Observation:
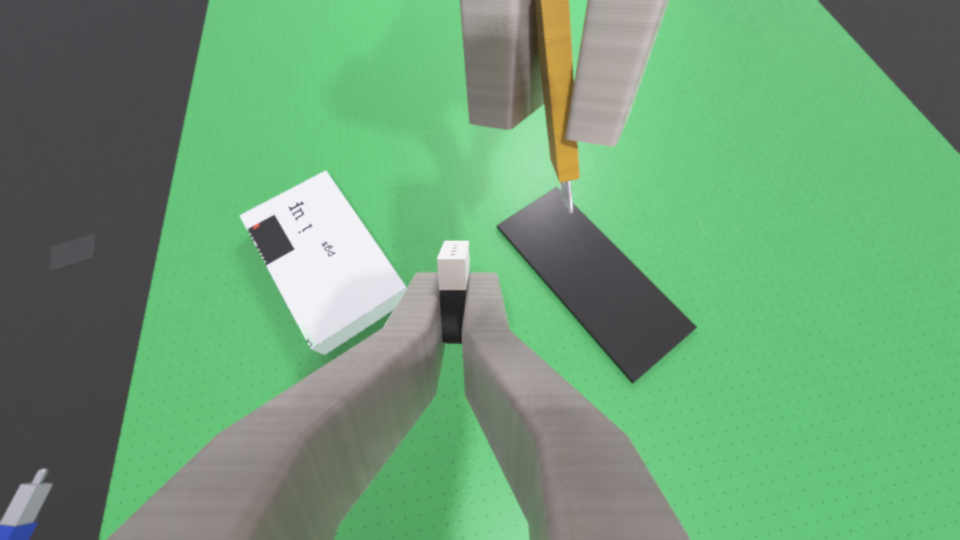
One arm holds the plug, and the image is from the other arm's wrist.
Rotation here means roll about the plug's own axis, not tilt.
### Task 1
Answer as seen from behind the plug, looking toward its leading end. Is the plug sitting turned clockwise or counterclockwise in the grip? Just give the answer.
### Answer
Counterclockwise
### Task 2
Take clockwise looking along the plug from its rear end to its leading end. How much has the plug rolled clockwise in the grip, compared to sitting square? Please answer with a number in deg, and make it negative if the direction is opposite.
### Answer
-24
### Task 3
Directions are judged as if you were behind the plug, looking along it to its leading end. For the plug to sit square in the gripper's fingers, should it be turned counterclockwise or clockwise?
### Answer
Clockwise
